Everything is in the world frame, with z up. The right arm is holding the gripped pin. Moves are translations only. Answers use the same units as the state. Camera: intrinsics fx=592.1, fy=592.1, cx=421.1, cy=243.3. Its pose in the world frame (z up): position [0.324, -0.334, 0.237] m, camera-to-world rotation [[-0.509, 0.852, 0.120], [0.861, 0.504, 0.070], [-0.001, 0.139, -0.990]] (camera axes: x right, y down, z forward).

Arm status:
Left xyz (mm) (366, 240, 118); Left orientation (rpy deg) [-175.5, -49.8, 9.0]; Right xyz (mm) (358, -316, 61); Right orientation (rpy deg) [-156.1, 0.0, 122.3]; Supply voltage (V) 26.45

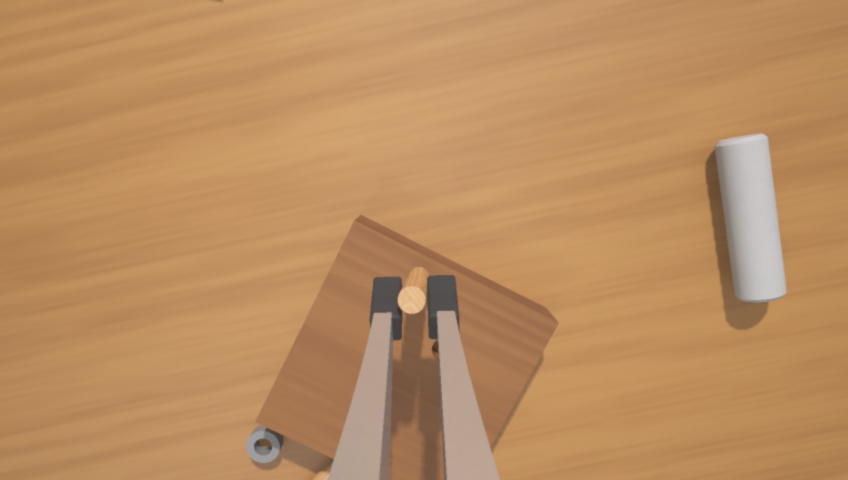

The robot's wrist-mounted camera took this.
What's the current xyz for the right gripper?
(358, -316, 61)
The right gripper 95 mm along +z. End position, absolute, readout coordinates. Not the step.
(358, -316, 156)
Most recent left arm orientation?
[-175.5, -49.8, 9.0]
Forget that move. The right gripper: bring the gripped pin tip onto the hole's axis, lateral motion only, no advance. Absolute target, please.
(378, -293, 61)
